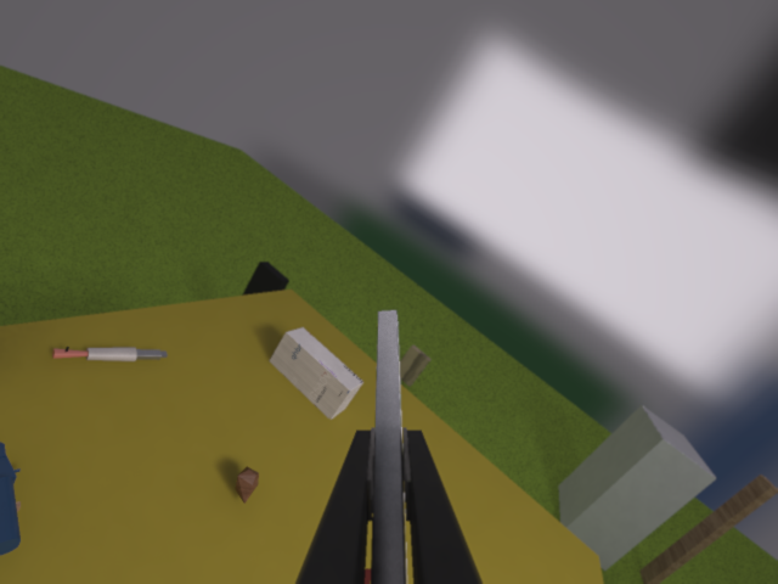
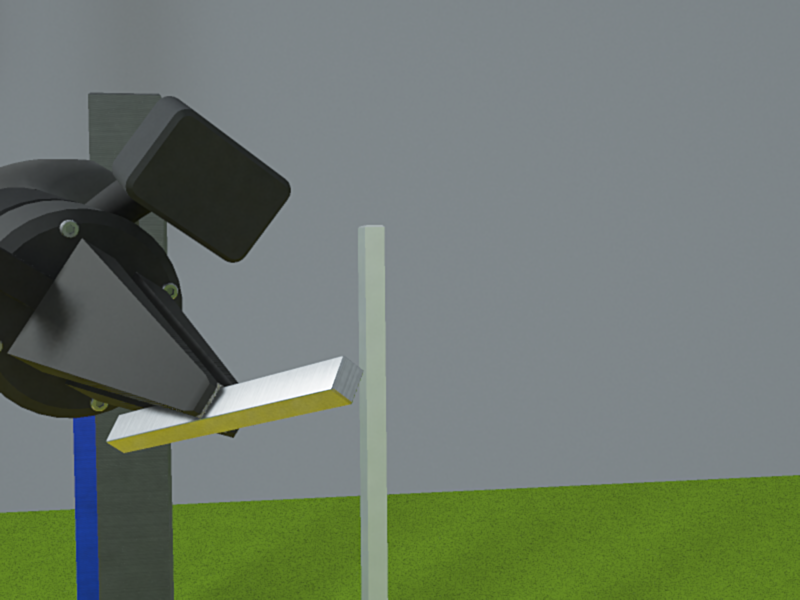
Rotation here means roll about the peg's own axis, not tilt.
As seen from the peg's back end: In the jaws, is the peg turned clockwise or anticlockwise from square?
anticlockwise
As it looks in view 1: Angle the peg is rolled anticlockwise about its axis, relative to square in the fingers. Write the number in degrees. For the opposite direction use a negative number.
+4
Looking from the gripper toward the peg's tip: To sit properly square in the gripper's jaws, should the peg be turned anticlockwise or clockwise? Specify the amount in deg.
4° clockwise
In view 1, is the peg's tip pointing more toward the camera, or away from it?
away
